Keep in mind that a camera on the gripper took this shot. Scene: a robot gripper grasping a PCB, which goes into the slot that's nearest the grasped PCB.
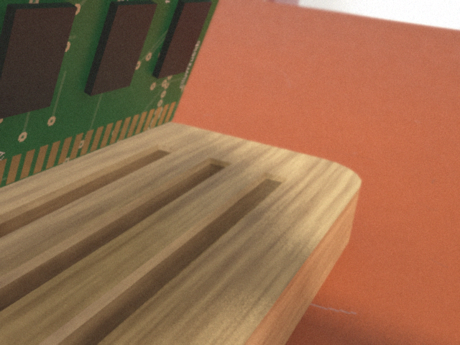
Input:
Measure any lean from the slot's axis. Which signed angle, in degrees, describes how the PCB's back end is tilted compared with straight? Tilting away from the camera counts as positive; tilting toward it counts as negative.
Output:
-12°
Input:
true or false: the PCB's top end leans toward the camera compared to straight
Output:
true
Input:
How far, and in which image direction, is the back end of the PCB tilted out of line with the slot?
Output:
13° to the right
